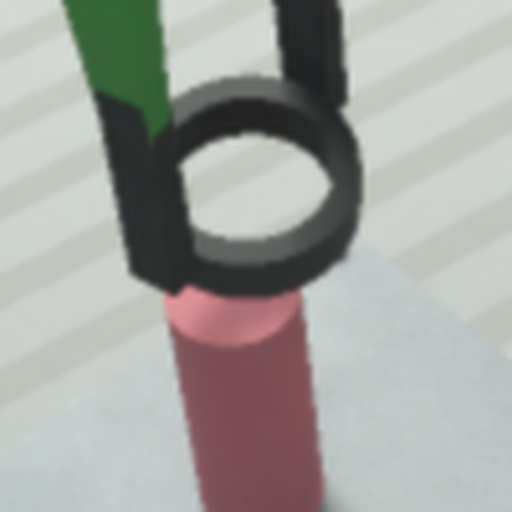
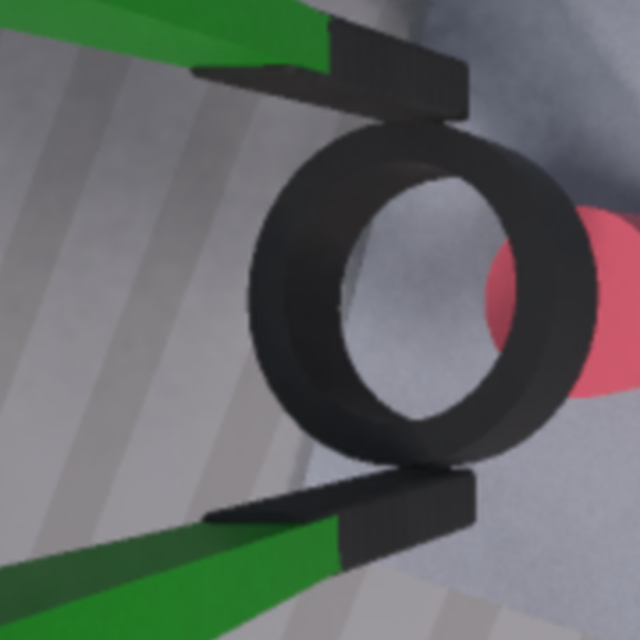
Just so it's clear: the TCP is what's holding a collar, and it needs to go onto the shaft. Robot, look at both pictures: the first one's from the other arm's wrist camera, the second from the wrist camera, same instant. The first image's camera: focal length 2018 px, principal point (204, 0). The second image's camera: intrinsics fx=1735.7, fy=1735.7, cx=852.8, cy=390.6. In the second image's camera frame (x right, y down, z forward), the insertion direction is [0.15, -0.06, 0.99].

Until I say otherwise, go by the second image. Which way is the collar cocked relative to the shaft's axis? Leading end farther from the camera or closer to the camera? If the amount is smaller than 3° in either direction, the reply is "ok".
Closer
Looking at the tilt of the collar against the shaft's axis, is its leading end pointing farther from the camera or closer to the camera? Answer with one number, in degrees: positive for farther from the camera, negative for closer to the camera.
-8
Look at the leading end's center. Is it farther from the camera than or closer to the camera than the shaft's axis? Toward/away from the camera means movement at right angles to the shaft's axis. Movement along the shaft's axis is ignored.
Farther
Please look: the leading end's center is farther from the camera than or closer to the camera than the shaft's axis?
Farther
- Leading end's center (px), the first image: (249, 204)
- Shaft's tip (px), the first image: (232, 291)
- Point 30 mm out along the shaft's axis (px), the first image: (209, 139)
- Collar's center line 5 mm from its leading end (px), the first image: (247, 182)
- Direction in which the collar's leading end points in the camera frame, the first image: [0.05, 0.65, 0.76]
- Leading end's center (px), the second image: (448, 301)
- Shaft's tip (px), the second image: (576, 302)
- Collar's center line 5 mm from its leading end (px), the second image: (420, 296)
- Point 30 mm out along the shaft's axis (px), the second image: (466, 304)
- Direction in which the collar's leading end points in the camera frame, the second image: [0.28, 0.04, 0.96]
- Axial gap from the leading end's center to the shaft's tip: 2.1 cm
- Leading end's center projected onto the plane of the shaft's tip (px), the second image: (525, 300)
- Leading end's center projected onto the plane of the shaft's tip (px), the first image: (263, 306)
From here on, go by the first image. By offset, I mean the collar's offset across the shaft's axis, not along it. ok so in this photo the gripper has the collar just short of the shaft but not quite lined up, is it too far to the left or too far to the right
too far to the right
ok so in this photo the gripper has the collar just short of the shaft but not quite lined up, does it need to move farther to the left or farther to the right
farther to the left
